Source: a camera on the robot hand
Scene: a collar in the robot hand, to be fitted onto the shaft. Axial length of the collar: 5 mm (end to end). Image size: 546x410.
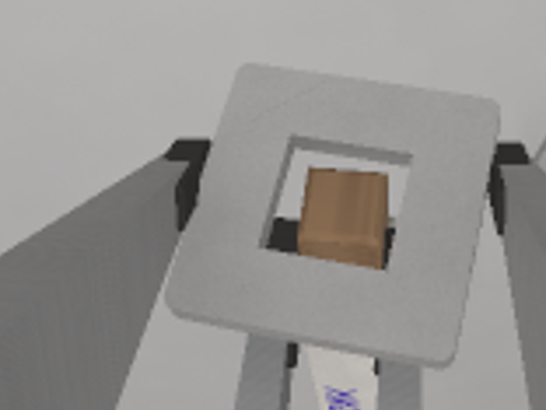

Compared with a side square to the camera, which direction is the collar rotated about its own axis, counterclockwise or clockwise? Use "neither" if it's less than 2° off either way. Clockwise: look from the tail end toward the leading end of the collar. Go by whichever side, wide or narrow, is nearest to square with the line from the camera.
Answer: clockwise

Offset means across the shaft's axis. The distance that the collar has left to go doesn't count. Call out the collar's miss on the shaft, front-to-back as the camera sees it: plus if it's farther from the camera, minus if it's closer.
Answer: -3.2 mm

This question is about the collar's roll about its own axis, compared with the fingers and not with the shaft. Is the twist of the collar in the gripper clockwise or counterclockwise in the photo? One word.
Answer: clockwise

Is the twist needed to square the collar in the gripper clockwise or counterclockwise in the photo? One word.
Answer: counterclockwise

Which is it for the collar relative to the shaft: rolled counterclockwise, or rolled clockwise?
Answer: clockwise

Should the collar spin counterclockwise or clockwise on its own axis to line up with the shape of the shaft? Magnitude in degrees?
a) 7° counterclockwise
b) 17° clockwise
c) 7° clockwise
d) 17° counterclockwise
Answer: a

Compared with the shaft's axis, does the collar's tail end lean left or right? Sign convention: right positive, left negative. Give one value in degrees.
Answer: -3

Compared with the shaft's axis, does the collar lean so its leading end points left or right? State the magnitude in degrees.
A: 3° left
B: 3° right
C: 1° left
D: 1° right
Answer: B
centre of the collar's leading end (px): (339,213)
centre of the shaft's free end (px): (343,202)
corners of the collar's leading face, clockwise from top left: (245,76), (501,114), (452,372), (167,316)
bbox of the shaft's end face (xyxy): [304, 169, 381, 236]
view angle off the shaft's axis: 29°
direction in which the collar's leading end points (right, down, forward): [0.04, 0.48, 0.88]
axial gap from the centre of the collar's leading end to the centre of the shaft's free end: 2.3 mm
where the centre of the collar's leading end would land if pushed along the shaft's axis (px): (340,219)
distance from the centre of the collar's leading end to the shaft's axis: 3.3 mm
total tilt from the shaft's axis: 4°
